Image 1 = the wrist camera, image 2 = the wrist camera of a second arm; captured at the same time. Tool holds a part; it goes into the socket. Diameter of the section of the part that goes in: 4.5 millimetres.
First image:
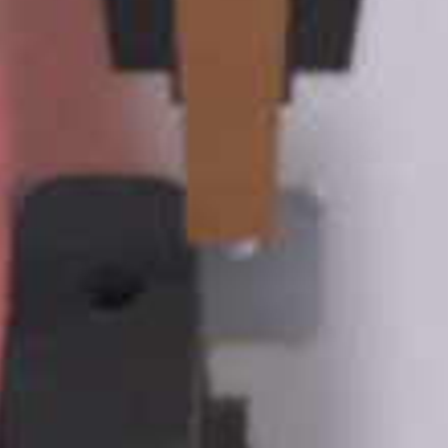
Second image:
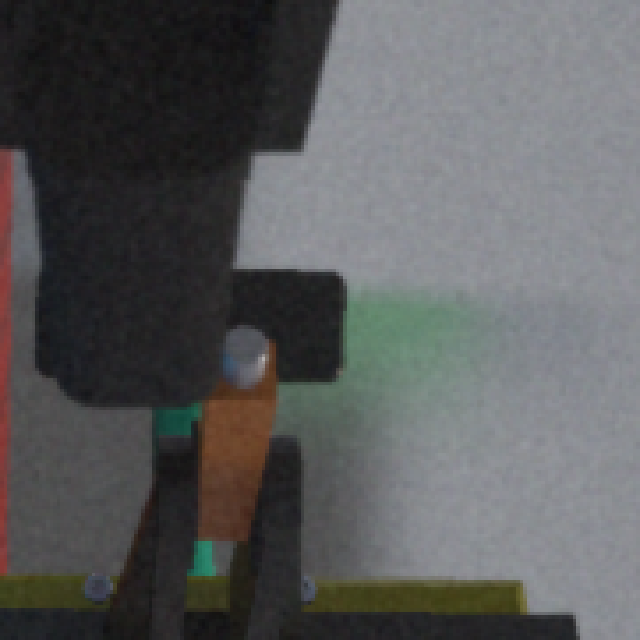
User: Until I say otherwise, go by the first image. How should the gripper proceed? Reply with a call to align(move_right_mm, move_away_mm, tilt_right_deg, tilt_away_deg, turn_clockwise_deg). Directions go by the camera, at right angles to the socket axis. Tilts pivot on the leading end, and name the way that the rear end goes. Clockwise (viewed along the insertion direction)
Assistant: align(-10.3, -2.5, 0, 0, 0)
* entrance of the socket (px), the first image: (113, 286)
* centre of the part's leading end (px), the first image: (230, 239)
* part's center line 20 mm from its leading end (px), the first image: (231, 101)
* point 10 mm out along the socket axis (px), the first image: (105, 226)
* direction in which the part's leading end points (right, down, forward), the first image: [-0.02, 0.54, 0.84]
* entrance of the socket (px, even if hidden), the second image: (146, 302)
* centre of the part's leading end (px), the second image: (245, 345)
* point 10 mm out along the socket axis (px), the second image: (145, 351)
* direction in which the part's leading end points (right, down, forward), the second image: [0.01, -0.55, -0.83]
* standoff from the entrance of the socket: 2.5 mm
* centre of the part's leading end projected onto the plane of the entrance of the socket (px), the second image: (247, 332)
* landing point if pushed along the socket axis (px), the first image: (230, 254)
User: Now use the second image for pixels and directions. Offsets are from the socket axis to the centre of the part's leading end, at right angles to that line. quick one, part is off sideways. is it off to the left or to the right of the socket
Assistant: to the right
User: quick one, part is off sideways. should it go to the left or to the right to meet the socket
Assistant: to the left
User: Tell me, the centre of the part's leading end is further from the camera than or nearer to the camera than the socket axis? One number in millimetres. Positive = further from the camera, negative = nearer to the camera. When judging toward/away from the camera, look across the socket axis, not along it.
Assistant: -2.4
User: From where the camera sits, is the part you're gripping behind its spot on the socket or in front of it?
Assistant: In front
